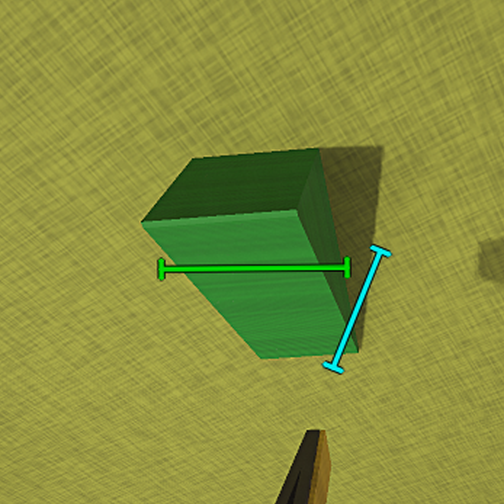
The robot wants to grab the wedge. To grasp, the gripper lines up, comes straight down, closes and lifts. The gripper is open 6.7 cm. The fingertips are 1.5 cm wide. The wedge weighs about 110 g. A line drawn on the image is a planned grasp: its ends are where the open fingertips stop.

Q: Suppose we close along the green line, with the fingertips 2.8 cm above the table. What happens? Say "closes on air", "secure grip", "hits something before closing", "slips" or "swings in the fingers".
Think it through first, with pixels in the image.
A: Open fingertips: (161, 269) and (347, 267)
Way in: clear.
The fingers overlap it by 1.1 cm from their tips.
Width at the pads: 4.7 cm
Once gripped, the pads press on it head-on.
Weight: about 110 g
Center of mass: (269, 257), 0.3 cm horizontally from the middle of where it's gripped
The pads can hold that.
Answer: secure grip
